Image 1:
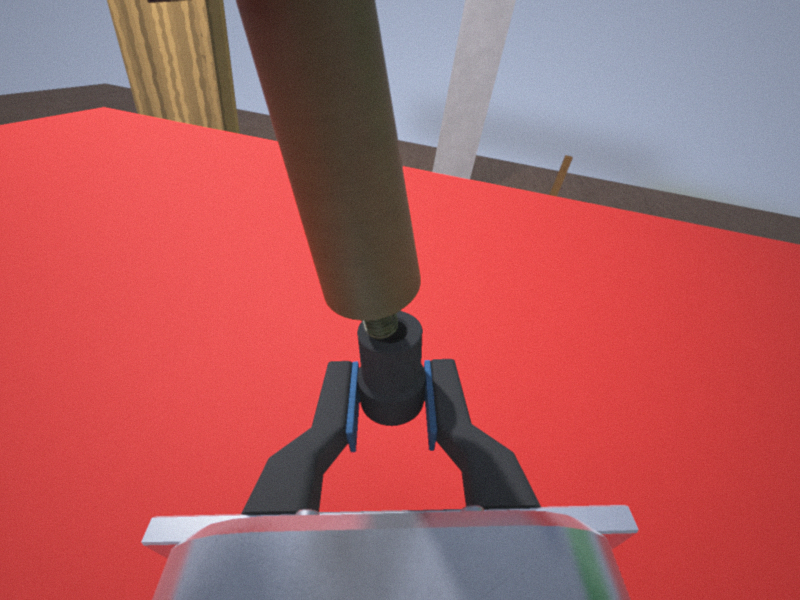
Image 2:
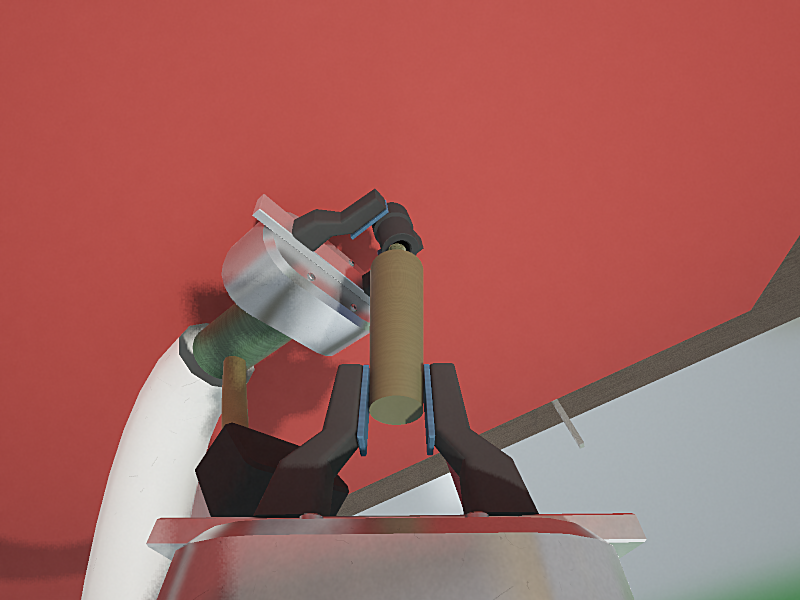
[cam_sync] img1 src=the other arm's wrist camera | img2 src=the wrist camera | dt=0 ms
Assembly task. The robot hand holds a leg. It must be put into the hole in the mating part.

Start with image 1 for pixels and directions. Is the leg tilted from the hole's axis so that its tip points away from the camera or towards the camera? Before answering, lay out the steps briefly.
If it were straight, the leg would be seen about 49° from end-on
It's seen about 41° from end-on
Its tail end leans 49 - 41 = 8° towards the camera, so its tip points away from the camera
Answer: Away
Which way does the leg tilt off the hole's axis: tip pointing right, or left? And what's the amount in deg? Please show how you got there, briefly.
Tip at (381, 326)
50 mm back along its center line: (344, 161)
If it were straight, that would be at (372, 146)
The difference has a component of 27.5 px left
At about 4.98 px/mm, that's 27.5 / 4.98 = 5.5 mm
Its tail end leans asin(5.5 / 50) = 6° that way, so its tip points right
Answer: 6° right
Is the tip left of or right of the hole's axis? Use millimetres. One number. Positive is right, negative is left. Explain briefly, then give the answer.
Tip at (381, 326), hole at (389, 329)
Gap along the axis ≈ 2.3 mm
Pushed straight in, it lands at (382, 331)
Its miss has a component of 8.0 px left
Scale that way ≈ 3.35 px/mm
Offset = 8.0 / 3.35 = 2.4 mm
Answer: -2.4
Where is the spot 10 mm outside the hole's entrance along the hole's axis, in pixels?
(389, 302)
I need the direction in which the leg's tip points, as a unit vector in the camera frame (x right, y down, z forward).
[0.11, 0.69, 0.72]
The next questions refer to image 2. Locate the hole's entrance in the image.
(400, 250)
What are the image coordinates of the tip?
(396, 251)
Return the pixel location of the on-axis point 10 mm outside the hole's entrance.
(404, 260)
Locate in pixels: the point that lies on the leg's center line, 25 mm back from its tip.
(396, 281)
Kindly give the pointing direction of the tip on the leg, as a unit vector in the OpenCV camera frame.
[0.00, -0.67, 0.75]
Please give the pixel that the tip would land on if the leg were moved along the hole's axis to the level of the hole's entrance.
(396, 248)
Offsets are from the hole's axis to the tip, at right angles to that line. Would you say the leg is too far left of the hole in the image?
Yes
